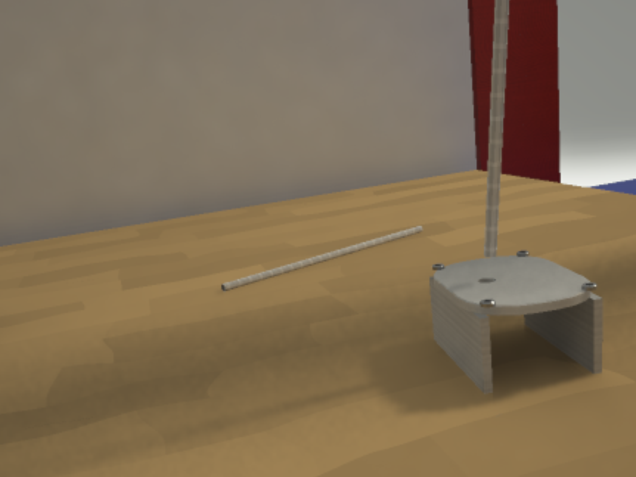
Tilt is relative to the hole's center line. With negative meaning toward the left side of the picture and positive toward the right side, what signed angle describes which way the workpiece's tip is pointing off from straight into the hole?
-5°

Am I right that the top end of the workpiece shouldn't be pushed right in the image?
Yes

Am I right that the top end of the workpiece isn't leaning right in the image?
No

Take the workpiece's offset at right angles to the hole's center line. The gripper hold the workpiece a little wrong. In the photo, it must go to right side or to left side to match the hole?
Left side

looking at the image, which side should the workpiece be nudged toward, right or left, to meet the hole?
left

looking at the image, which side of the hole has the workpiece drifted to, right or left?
right
